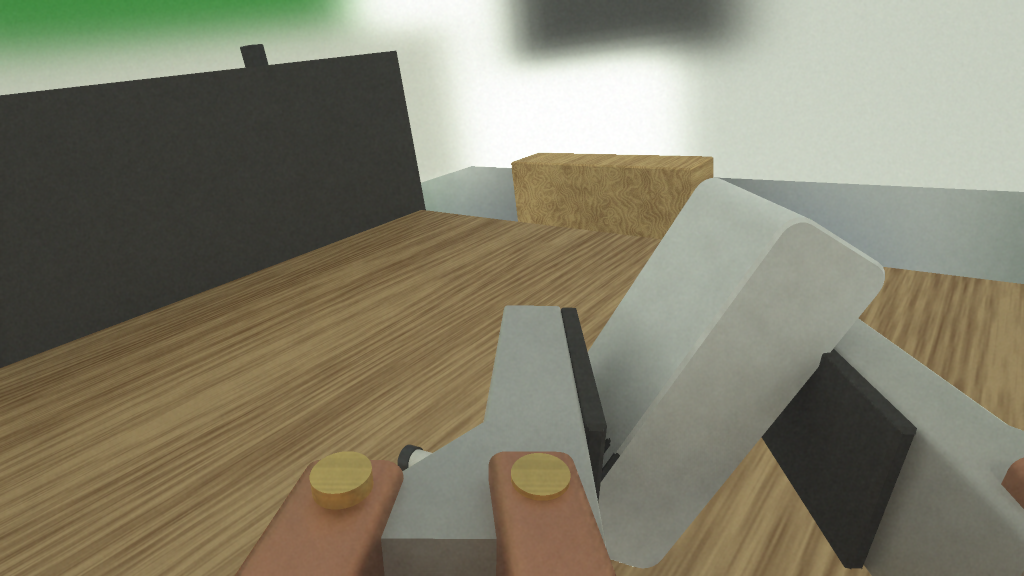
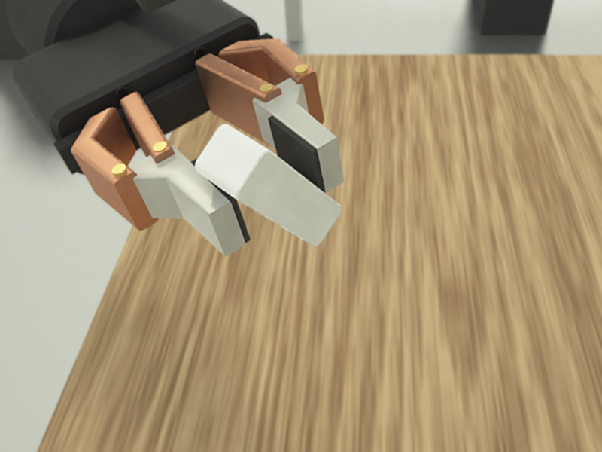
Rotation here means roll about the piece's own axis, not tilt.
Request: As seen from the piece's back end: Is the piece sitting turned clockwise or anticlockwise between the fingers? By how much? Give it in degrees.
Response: Clockwise, 28°
